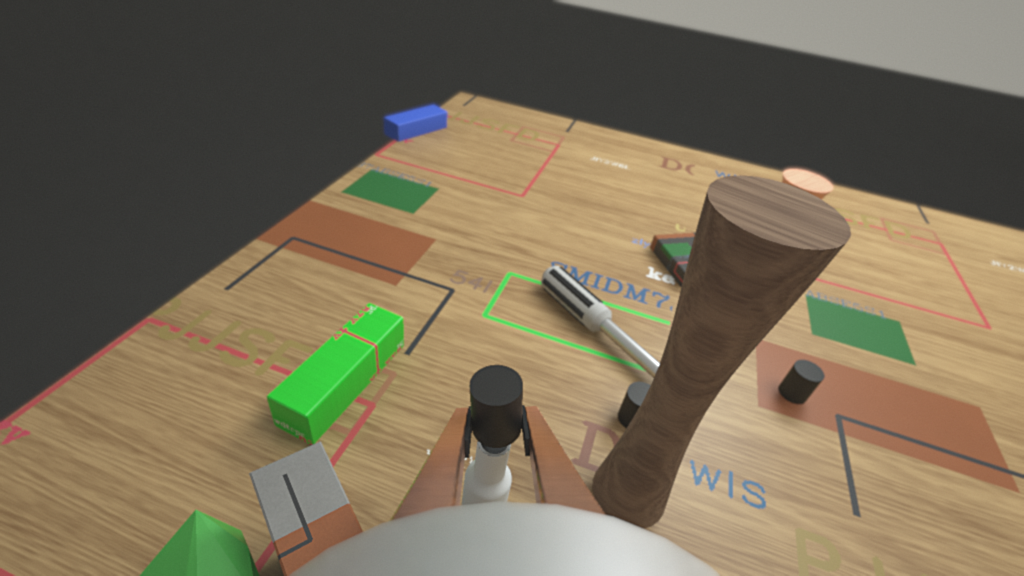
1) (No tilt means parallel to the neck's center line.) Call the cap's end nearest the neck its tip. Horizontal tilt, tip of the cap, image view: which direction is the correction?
Left

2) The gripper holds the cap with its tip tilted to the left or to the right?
The tip is tilted to the right.

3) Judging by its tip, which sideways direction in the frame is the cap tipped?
Right
